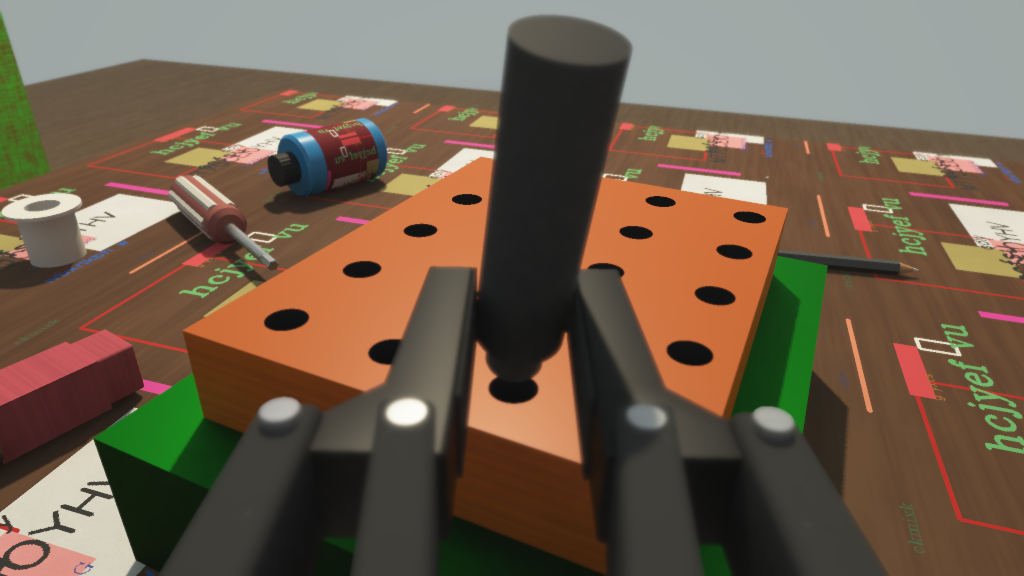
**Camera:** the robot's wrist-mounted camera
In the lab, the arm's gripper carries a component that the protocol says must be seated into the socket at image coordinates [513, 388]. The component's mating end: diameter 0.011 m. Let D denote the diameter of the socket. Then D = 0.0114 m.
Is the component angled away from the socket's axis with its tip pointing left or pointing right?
left
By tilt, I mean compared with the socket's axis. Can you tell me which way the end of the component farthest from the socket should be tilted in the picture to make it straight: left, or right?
Left
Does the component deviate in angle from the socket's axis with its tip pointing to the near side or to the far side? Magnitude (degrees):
far side, 12.3°
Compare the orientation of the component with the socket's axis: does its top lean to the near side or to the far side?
near side
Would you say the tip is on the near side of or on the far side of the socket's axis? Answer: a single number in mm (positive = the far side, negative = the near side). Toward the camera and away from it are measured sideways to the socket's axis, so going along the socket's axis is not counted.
-16.5
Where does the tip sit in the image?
(513, 361)
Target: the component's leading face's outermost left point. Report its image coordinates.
(486, 358)
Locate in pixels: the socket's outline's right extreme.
(538, 388)
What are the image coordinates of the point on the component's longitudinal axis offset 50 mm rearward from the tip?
(554, 127)
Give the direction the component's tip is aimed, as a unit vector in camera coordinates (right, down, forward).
[-0.12, 0.75, 0.65]
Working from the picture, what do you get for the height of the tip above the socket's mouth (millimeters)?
18.7 mm
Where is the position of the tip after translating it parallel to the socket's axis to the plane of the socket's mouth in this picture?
(511, 436)
